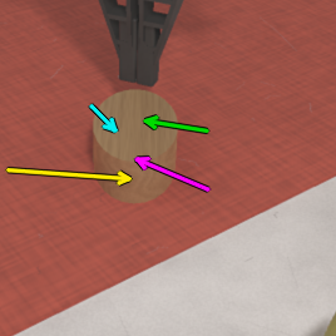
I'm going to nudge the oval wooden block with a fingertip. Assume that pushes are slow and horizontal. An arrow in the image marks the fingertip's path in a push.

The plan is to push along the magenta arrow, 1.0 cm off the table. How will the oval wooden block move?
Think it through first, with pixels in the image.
The push goes from [207, 189] to [137, 159].
In the image, it goes mostly left.
The center of mass is at [135, 143].
The push's line passes below the center of mass.
Pushing left, below the center of mass, turns it clockwise.
Answer: It slides, and turns clockwise by about 25° (seen from above).
